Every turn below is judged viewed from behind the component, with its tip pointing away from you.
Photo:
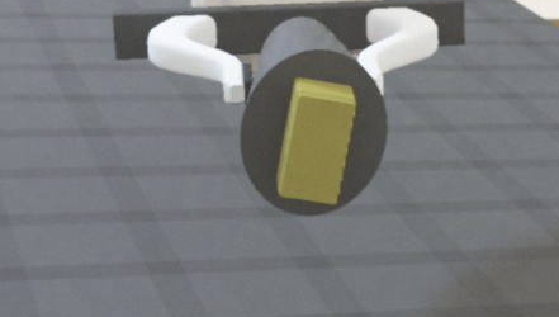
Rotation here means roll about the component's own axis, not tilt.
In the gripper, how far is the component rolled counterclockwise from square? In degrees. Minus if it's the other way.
12.4
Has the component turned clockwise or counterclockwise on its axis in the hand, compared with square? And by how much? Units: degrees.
counterclockwise, 12.4°
